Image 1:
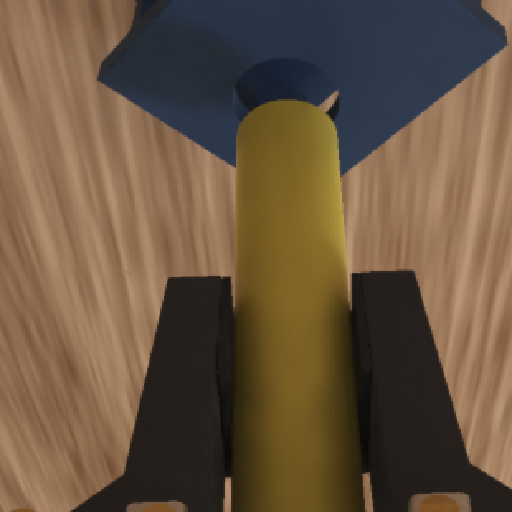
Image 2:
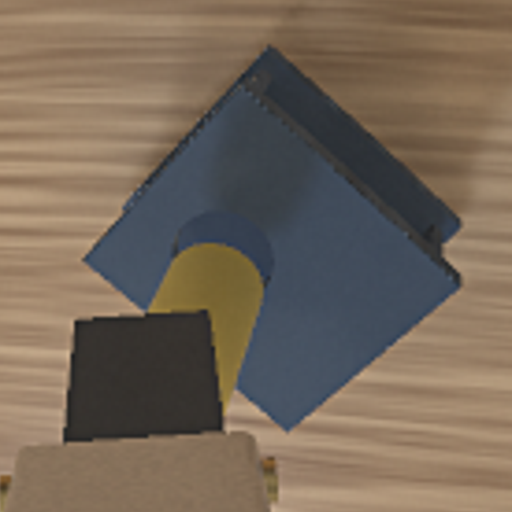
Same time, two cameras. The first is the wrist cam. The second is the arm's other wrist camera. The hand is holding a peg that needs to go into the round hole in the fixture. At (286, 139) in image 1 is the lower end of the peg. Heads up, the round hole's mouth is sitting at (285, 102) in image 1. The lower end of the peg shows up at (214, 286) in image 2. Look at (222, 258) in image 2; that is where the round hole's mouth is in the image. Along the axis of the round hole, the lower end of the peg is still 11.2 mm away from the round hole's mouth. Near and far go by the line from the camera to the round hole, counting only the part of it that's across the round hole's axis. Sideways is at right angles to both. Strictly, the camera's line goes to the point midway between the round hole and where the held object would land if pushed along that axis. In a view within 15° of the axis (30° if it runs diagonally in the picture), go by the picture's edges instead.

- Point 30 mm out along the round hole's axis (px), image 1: (278, 217)
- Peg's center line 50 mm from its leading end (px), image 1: (293, 362)
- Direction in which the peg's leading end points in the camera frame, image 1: [-0.03, -0.79, 0.62]
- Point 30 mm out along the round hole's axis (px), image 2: (188, 330)
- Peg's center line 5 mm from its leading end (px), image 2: (209, 300)
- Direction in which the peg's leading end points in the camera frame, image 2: [0.24, -0.59, 0.77]
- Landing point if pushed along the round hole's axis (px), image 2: (225, 262)
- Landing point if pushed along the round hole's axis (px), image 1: (289, 99)
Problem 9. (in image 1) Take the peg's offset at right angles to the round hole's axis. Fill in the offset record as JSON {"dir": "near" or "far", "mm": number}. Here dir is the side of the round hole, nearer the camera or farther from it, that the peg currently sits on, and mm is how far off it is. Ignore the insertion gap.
{"dir": "near", "mm": 0.7}
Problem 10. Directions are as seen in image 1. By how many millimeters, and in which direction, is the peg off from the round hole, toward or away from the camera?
0.7 mm toward the camera
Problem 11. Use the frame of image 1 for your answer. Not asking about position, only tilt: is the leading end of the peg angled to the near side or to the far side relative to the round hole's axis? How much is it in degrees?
0°
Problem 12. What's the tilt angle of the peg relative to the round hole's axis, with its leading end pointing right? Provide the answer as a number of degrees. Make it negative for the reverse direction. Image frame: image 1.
-4
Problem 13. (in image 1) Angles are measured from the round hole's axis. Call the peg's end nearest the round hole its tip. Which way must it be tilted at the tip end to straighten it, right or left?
right
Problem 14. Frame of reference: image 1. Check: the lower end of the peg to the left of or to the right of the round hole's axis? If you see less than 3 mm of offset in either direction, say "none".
none
